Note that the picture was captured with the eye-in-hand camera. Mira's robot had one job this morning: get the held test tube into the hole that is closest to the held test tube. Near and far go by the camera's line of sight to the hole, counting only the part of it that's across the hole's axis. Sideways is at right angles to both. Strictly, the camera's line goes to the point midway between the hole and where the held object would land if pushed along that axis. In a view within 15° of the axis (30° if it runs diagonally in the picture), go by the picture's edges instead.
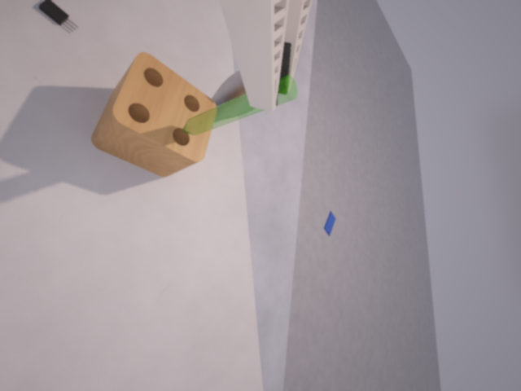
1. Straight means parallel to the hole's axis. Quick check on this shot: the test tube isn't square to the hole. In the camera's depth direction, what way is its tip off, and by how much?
Toward the camera, 3°
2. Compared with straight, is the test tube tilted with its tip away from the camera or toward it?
It's tilted with its tip toward the camera.
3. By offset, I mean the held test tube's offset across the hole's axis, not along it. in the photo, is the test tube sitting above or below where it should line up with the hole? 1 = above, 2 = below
1
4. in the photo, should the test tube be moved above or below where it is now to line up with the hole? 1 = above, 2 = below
2
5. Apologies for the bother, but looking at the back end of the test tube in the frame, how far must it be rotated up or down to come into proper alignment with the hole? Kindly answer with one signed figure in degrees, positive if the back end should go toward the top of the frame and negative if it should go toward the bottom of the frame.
+7°
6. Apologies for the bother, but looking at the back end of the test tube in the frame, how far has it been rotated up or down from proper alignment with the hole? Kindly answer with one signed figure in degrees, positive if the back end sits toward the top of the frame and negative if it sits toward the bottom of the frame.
-7°
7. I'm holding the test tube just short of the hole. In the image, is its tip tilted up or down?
Up
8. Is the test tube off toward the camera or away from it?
away
